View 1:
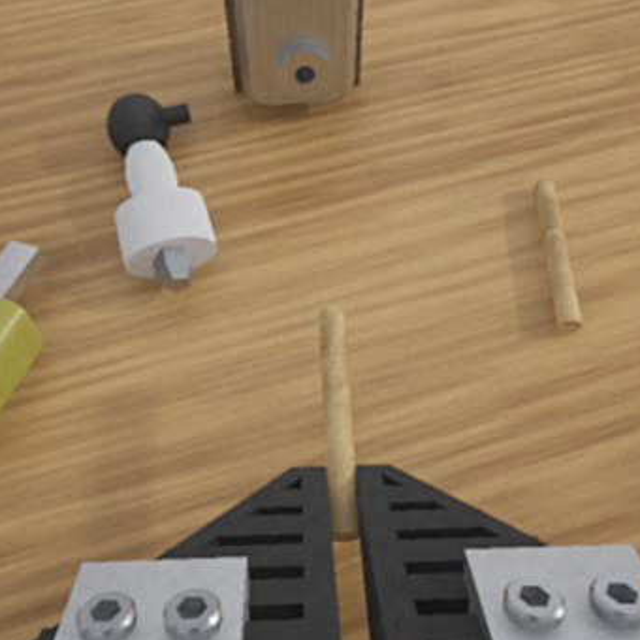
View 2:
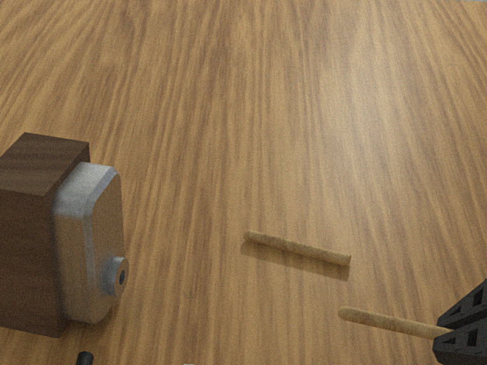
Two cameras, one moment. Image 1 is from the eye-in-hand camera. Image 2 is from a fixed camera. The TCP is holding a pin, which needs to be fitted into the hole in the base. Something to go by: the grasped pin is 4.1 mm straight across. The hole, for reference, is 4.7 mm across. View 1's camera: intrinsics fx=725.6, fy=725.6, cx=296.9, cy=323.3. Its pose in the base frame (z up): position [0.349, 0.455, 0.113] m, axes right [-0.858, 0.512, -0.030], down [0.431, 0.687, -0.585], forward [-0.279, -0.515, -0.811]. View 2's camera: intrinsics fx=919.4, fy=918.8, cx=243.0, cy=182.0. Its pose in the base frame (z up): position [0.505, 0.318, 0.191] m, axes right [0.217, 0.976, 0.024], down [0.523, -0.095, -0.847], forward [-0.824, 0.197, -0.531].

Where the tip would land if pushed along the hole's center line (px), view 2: [121, 270]
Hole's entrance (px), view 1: [304, 75]
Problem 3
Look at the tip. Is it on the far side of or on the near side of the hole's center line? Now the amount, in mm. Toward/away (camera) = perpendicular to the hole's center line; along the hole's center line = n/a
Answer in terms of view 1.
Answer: Near side, 2.6 mm
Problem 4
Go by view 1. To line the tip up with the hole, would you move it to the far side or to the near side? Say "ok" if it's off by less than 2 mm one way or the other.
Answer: Far side
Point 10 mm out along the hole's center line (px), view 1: [307, 103]
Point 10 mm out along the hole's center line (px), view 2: [152, 283]
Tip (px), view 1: [330, 307]
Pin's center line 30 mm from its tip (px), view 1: [341, 476]
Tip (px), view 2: [338, 311]
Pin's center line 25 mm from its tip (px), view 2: [423, 330]
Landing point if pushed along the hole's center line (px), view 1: [304, 64]
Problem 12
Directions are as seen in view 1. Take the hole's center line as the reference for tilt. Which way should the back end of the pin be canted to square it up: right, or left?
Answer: It should be canted right.
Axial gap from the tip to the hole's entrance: 67.3 mm
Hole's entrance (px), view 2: [122, 277]
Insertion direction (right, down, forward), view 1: [-0.06, -0.81, 0.59]
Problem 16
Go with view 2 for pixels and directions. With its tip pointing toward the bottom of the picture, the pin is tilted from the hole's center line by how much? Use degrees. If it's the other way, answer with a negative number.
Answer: -2
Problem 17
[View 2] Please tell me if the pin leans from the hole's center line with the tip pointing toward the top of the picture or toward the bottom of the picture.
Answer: Up
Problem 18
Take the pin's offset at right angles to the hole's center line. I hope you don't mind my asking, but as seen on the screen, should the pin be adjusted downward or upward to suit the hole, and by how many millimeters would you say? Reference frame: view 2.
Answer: Downward, 1.9 mm
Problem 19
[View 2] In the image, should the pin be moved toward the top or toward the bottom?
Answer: Bottom
